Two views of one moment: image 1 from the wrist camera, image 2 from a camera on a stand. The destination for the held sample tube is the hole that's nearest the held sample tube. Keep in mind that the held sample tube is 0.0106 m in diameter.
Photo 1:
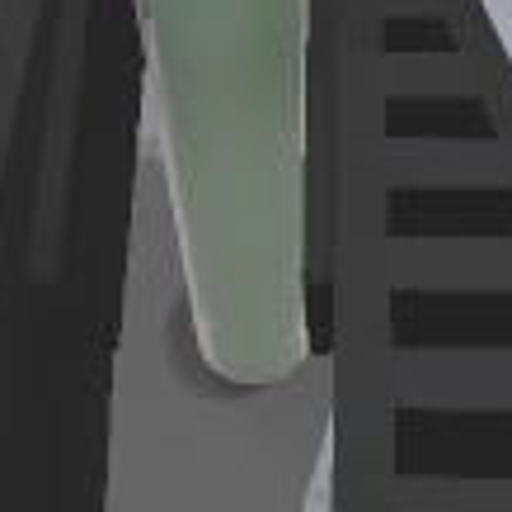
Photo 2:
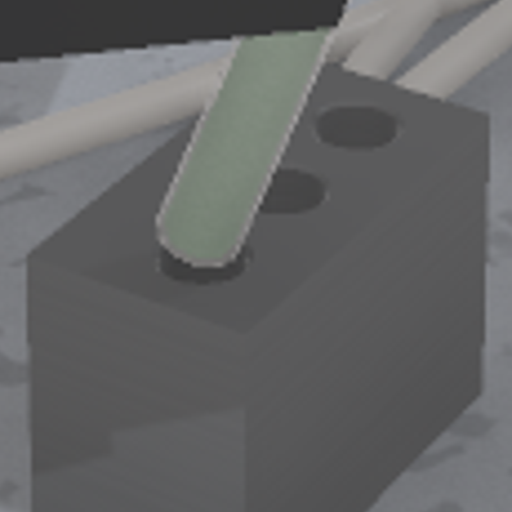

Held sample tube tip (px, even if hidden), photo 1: (255, 332)
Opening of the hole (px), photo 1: (228, 333)
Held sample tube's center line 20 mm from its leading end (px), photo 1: (244, 219)
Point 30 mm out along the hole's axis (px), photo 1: (190, 297)
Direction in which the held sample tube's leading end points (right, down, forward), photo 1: [-0.01, 0.63, 0.78]
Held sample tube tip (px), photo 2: (195, 241)
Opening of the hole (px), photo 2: (202, 255)
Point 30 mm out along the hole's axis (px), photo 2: (201, 40)
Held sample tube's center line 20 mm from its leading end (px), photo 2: (250, 114)
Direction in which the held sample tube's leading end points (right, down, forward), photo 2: [-0.32, 0.84, 0.44]
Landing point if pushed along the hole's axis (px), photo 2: (195, 268)
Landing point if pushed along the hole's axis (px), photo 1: (257, 335)
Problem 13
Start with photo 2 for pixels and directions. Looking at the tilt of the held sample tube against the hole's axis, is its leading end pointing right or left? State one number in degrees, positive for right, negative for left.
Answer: -19
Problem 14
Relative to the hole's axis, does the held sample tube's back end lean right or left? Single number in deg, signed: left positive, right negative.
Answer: -19
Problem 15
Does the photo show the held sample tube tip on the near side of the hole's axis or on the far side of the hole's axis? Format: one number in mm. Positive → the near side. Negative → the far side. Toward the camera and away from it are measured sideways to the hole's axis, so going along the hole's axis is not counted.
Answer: 2.7
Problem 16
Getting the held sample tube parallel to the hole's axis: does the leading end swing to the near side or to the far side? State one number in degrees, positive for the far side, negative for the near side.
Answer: -6
